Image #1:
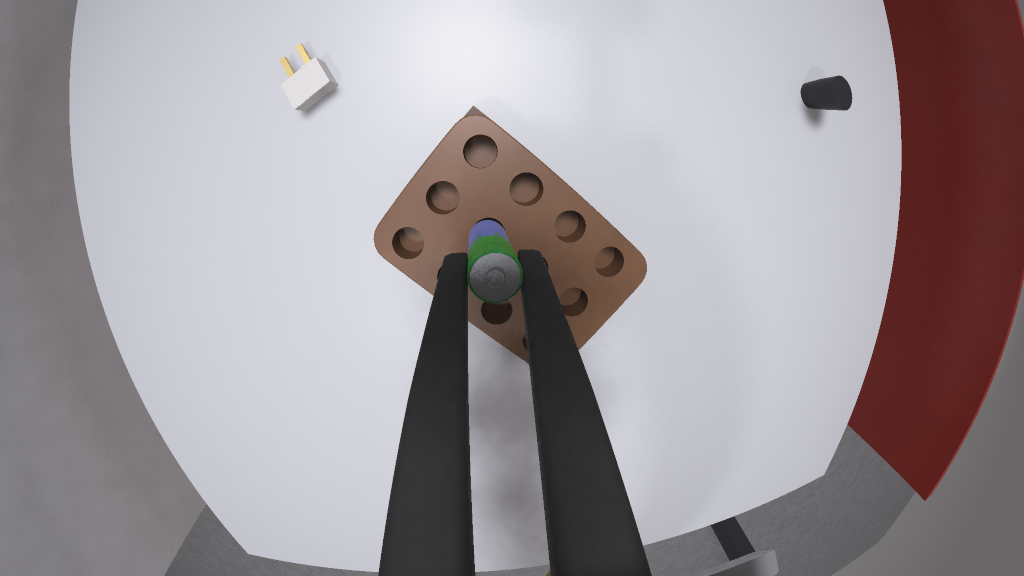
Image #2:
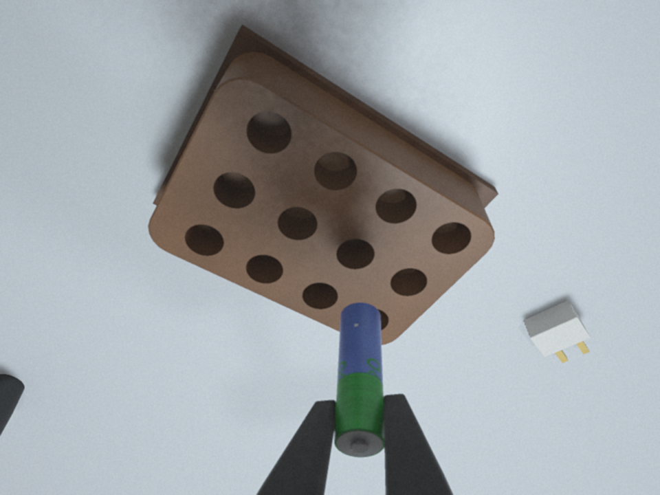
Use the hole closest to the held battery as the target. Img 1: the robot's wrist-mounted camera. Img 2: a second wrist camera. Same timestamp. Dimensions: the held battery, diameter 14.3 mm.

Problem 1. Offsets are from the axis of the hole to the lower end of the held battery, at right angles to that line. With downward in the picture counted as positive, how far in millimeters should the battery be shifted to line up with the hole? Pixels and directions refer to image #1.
+4 mm
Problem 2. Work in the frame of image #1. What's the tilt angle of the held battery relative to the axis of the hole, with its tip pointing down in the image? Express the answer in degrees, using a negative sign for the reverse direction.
0
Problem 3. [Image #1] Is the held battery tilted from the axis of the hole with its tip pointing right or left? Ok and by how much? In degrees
Left, 2 deg
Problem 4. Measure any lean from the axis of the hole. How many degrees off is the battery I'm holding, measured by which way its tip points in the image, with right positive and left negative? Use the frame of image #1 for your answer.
-2°
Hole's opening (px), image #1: (488, 234)
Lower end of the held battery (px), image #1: (487, 238)
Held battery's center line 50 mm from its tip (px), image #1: (495, 277)
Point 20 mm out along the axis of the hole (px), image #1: (488, 243)
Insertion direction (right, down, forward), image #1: [-0.06, -0.33, 0.94]
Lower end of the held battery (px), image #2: (360, 316)
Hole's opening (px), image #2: (355, 254)
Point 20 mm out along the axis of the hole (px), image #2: (356, 287)
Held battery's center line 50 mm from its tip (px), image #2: (359, 444)
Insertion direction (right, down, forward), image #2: [0.02, -0.60, 0.80]
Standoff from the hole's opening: 31 mm
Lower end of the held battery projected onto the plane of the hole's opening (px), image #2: (357, 262)
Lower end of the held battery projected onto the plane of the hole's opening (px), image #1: (487, 224)
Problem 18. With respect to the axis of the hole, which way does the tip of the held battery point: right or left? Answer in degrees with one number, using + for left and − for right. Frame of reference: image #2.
-2
